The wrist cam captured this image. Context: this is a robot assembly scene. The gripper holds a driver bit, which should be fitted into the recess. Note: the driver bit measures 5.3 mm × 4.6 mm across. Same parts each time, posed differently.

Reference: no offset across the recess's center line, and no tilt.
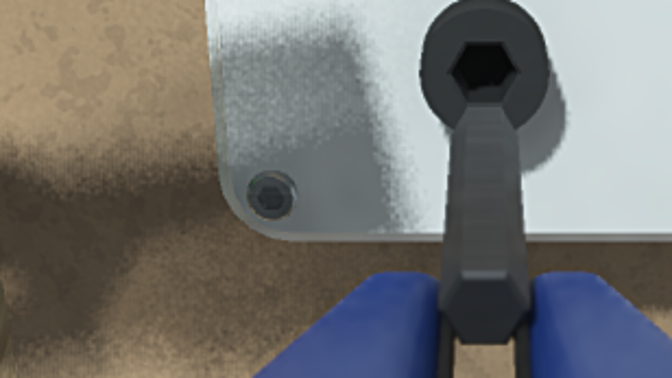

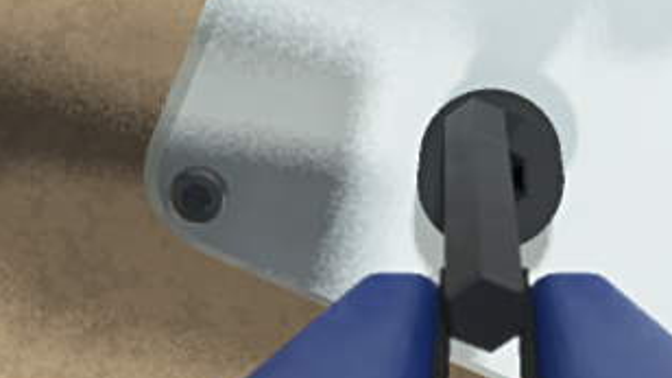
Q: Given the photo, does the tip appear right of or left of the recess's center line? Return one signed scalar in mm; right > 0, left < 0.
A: -1.1

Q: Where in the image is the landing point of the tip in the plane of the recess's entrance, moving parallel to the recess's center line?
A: (476, 128)

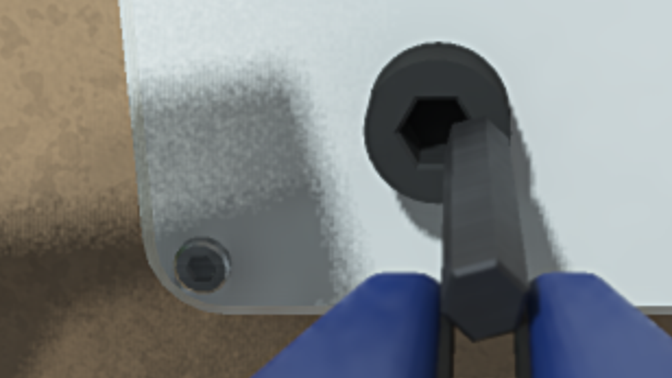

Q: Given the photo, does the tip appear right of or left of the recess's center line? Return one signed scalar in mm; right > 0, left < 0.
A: +3.1

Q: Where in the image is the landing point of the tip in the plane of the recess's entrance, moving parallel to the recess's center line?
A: (476, 139)

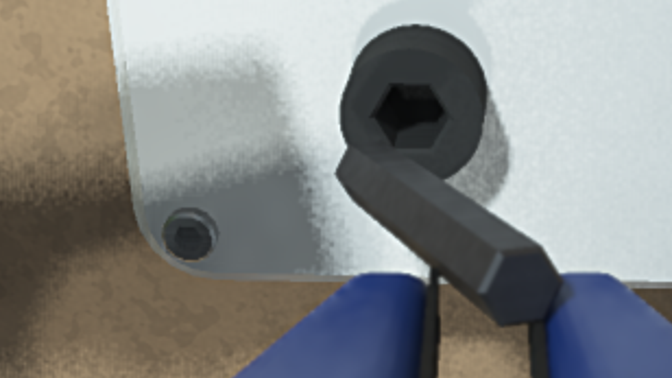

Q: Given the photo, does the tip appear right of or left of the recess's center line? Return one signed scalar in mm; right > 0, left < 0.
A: -2.4

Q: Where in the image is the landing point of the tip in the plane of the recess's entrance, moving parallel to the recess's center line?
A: (374, 141)

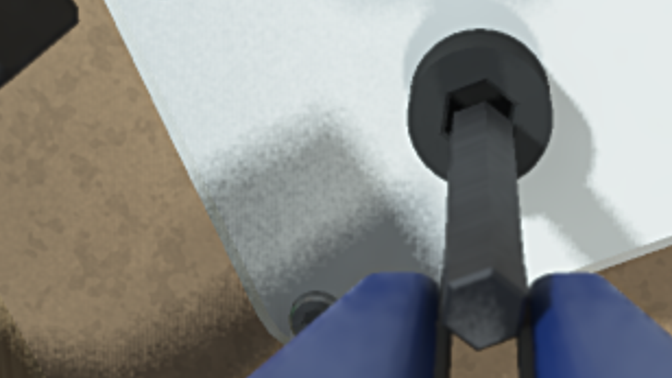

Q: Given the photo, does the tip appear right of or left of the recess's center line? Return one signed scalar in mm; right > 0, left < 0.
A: 0.0

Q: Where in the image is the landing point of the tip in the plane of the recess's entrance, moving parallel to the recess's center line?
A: (480, 120)

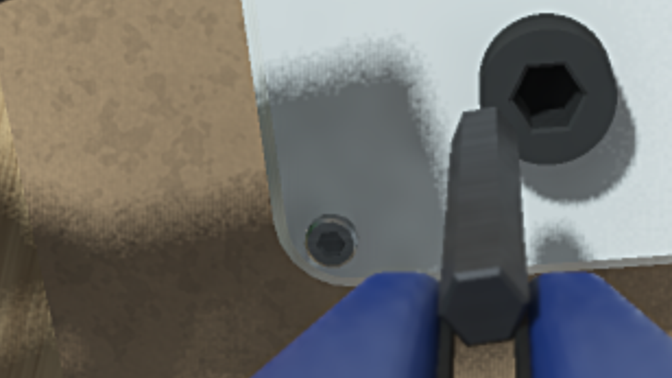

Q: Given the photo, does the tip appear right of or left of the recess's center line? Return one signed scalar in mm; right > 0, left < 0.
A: -5.5

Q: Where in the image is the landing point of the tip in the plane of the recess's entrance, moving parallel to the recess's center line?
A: (484, 100)

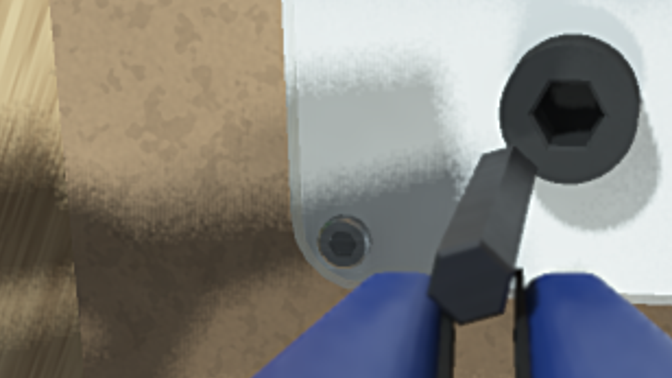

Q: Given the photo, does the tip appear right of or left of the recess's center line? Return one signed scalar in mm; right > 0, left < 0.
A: -4.3

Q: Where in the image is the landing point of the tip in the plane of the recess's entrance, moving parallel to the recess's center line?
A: (517, 151)

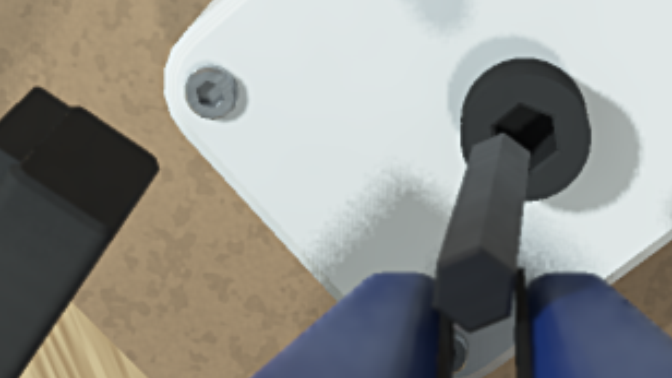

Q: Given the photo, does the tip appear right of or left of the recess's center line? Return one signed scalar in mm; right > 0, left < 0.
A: -2.3

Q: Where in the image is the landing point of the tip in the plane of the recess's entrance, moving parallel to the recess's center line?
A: (498, 110)
